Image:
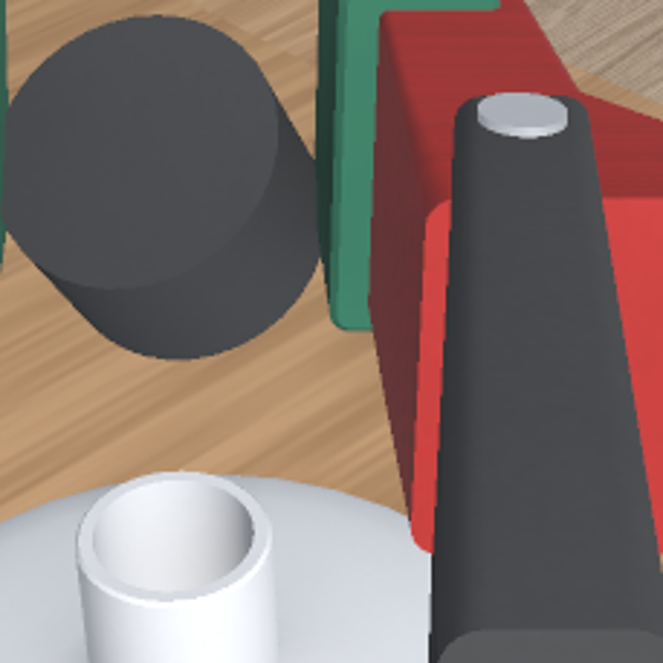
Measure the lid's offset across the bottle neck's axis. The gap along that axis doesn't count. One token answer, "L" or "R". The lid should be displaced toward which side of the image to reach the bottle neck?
L
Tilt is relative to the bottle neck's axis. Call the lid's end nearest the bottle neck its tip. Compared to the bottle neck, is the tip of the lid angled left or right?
Right.
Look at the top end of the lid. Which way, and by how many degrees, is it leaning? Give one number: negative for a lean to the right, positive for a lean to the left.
+15.3°
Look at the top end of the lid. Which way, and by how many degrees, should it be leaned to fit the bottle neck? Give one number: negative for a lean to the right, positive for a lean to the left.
-15.3°
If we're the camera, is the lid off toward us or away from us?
toward us
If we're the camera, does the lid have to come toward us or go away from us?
away from us
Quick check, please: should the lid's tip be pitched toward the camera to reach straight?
Yes
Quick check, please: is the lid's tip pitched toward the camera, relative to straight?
No
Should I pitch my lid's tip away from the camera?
No.
